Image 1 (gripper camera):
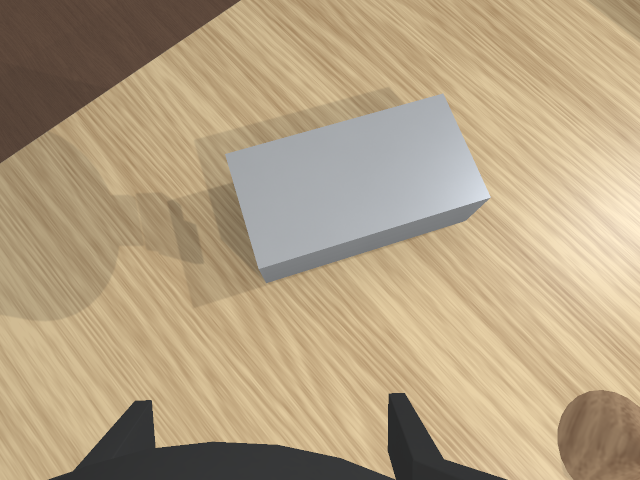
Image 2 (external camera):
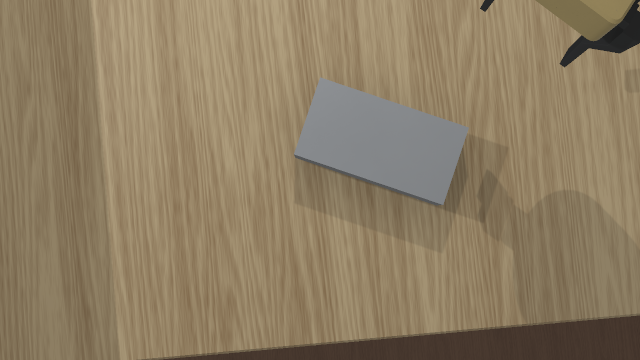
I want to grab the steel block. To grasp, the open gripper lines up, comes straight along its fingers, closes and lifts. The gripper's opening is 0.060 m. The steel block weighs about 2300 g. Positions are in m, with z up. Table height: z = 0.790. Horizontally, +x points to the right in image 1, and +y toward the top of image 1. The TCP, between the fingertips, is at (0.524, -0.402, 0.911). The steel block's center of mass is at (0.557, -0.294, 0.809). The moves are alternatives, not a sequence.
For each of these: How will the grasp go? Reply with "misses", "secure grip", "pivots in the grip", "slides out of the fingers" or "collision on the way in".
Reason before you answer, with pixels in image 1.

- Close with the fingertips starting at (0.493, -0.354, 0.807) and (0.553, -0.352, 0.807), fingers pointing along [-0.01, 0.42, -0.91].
Open fingertips: (230, 299) and (347, 296)
Their height above the table: 0.017 m
Way in: clear.
Between the pads: nothing. They close 0.005 m to the side of it.
Answer: misses

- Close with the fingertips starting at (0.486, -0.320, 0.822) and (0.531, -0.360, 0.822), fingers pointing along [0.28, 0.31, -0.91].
Open fingertips: (216, 227) and (304, 308)
Their height above the table: 0.032 m
Way in: clear.
The fingers overlap it by 0.006 m from their tips.
They meet a corner or a slope.
That's too steep for friction to hold.
Answer: slides out of the fingers
